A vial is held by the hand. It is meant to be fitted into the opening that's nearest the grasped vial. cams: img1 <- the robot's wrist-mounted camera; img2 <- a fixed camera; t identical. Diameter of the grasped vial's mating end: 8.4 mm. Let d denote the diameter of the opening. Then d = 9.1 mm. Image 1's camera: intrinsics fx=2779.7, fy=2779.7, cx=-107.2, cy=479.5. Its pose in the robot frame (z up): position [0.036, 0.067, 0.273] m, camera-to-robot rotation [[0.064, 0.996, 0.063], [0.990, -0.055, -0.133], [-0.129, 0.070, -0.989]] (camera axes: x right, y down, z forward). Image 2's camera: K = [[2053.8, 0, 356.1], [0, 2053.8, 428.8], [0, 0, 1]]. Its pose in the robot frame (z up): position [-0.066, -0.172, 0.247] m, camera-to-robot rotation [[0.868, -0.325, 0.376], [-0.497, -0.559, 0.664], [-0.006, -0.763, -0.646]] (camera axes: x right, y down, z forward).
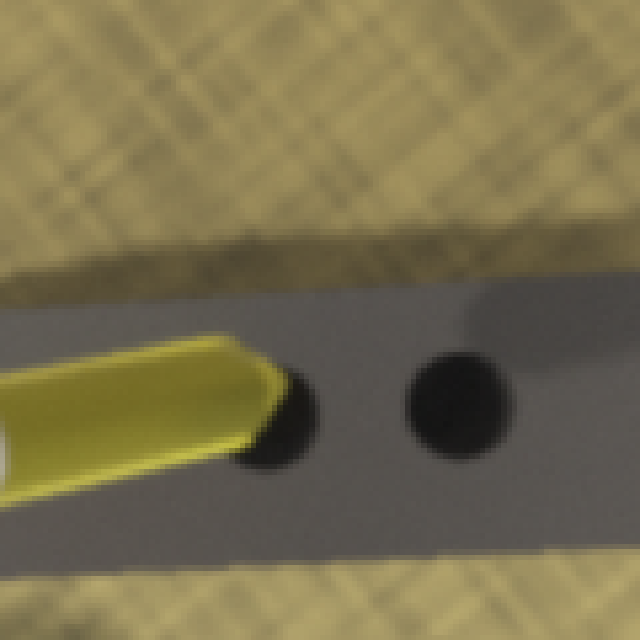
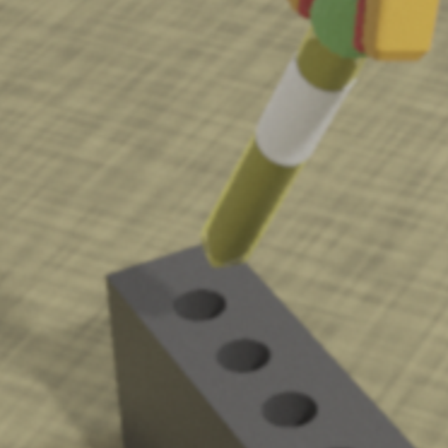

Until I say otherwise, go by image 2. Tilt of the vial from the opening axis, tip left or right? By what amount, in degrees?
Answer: 15.8 deg left
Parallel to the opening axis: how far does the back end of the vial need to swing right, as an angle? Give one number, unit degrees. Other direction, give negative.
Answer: -15.8
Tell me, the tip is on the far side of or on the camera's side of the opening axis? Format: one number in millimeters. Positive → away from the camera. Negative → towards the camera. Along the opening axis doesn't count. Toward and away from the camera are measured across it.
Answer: -0.9
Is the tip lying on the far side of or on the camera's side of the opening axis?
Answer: camera's side
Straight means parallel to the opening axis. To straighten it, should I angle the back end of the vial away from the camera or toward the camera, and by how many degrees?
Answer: Away from the camera, 28.6 degrees
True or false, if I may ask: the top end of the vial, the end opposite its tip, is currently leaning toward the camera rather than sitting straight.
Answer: True
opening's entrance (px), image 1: [265, 417]
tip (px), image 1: [273, 382]
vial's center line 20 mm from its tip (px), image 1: [123, 414]
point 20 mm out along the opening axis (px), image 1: [266, 430]
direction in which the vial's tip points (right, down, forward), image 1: [0.63, -0.14, 0.76]
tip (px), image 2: [215, 262]
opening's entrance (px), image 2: [243, 355]
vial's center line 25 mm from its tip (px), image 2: [257, 187]
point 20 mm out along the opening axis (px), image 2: [238, 255]
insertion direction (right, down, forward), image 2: [0.01, 0.76, 0.65]
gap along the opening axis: 19.7 mm
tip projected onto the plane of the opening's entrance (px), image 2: [221, 360]
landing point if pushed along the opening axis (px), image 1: [272, 373]
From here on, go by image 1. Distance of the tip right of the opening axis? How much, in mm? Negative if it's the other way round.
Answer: 0.5
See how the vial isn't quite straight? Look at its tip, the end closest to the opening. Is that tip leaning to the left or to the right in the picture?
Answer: Right
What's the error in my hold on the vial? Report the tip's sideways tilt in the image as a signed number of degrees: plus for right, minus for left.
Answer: 31.9°
